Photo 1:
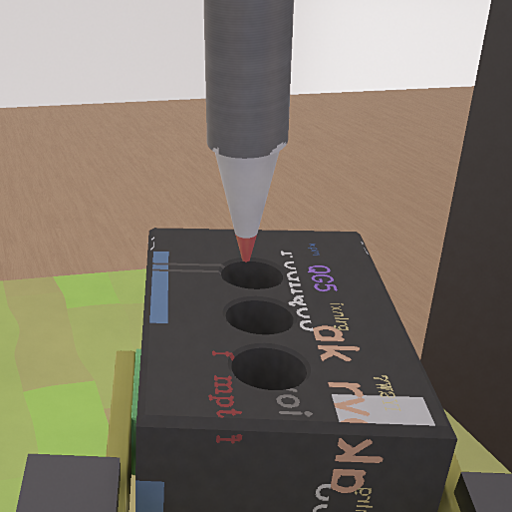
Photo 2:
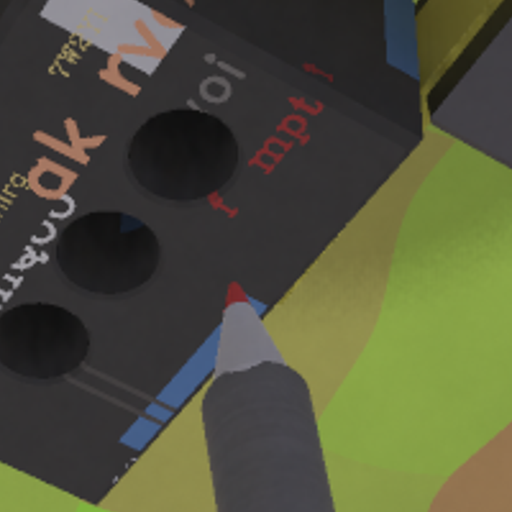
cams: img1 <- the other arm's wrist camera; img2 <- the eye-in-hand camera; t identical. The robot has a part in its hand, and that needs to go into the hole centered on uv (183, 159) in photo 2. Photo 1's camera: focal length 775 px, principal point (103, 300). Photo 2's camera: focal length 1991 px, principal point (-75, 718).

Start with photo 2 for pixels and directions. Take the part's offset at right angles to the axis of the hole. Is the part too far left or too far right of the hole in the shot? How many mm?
Right, 6 mm
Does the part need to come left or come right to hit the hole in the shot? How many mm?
Left, 6 mm
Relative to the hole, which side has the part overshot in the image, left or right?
Right
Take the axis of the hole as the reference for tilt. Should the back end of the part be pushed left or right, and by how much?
Left, 7°
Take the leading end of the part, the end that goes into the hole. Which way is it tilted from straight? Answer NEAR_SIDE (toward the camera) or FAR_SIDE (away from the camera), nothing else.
FAR_SIDE
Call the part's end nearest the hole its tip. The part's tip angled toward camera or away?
away
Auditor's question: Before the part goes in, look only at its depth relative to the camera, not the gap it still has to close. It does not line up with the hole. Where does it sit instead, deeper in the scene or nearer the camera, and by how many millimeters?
Deeper in the scene, 1 mm
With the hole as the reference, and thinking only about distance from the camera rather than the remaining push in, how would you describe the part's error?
Further from the camera than the target
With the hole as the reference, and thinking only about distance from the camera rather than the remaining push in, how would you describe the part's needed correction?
Closer to the camera
